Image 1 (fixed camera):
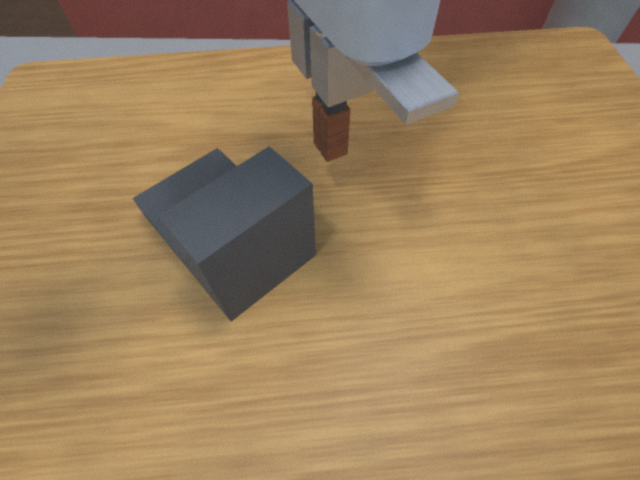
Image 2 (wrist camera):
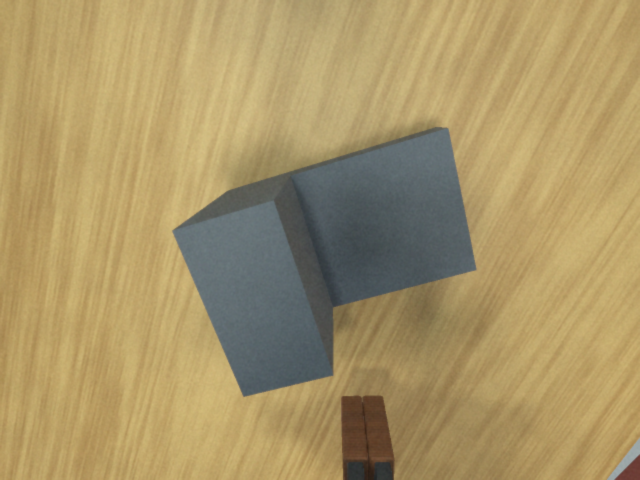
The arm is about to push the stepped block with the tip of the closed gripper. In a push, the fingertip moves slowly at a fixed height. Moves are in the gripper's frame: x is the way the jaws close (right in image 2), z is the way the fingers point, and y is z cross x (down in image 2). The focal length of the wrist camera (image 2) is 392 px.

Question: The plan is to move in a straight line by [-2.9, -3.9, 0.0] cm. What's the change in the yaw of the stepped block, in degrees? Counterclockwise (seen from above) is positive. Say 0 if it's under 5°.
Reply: -15
